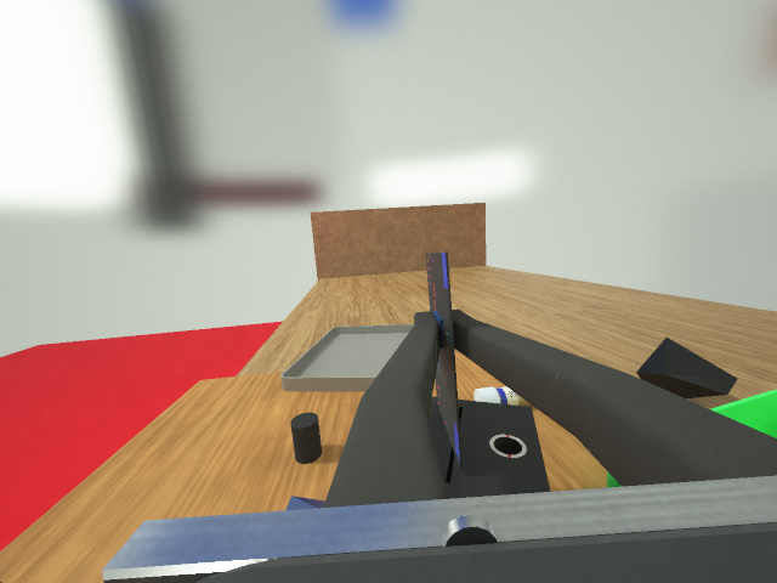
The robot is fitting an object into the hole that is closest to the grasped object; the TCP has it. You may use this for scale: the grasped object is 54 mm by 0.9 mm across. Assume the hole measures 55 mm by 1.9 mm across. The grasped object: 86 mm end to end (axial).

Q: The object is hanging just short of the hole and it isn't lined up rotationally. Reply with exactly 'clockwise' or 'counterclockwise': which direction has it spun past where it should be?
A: counterclockwise
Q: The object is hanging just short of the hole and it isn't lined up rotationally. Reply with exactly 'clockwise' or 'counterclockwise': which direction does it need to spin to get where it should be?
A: clockwise
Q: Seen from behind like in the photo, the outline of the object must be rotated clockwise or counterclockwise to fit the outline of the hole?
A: clockwise
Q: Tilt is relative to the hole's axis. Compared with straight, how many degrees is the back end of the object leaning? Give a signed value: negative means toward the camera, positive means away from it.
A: +2°
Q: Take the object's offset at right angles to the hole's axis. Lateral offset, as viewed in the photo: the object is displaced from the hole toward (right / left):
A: Left
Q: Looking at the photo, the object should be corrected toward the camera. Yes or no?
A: Yes
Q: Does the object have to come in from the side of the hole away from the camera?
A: Yes
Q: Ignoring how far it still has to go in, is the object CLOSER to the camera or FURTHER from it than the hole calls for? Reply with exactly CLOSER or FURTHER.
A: FURTHER
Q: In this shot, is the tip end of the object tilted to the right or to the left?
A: It's tilted to the right.
